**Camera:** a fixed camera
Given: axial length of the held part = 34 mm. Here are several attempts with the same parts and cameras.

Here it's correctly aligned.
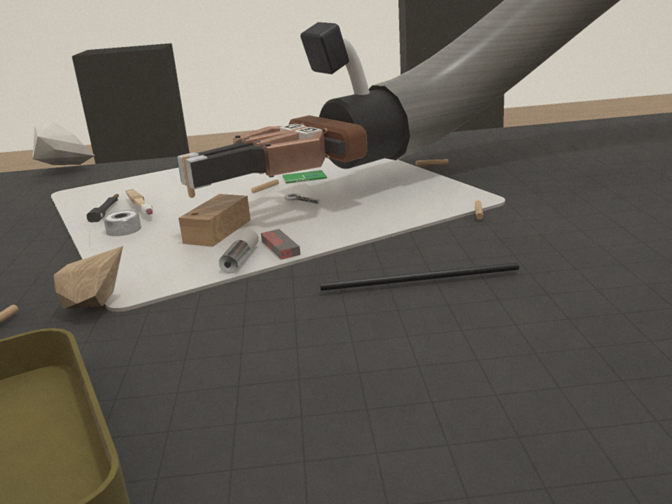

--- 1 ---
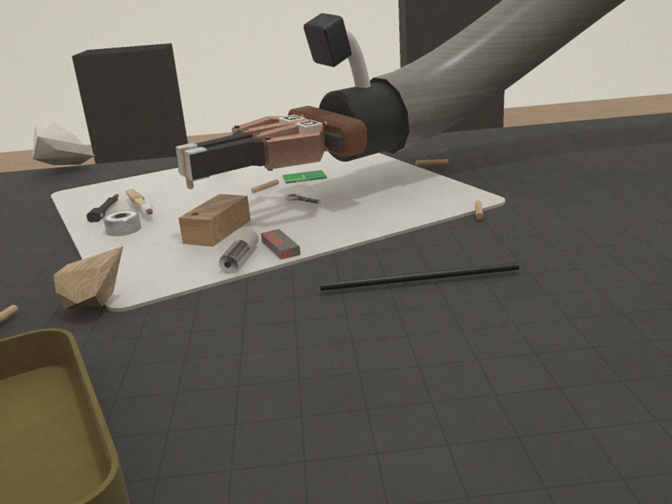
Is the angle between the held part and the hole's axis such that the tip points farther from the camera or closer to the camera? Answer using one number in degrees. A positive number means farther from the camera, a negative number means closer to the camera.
0
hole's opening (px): (194,213)
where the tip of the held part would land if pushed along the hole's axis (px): (194,213)

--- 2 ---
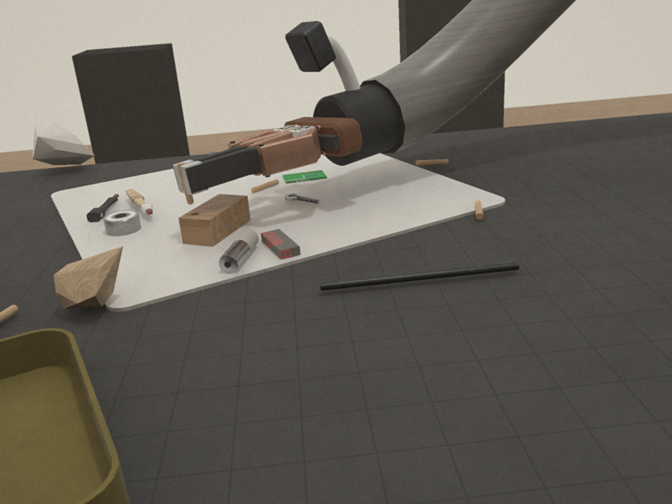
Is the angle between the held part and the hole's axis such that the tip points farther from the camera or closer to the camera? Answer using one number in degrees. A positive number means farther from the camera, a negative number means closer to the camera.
-4
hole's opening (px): (194,213)
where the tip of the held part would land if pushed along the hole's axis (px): (192,213)

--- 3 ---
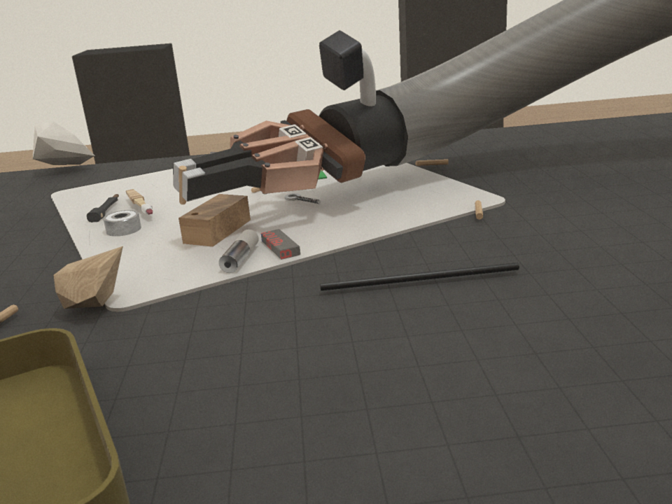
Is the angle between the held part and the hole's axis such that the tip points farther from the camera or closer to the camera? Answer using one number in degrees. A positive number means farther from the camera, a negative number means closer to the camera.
19
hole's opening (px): (194,213)
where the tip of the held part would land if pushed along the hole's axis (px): (185,217)

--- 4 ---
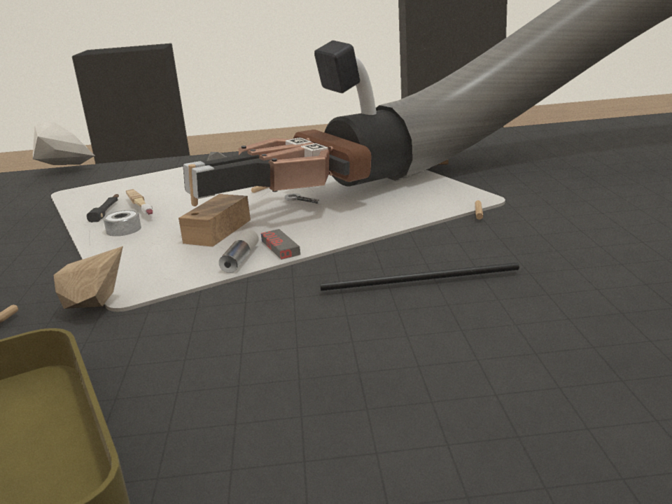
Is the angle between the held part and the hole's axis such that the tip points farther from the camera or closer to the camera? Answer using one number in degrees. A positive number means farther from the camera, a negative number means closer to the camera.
2
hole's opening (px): (194,213)
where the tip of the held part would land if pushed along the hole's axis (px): (196,214)
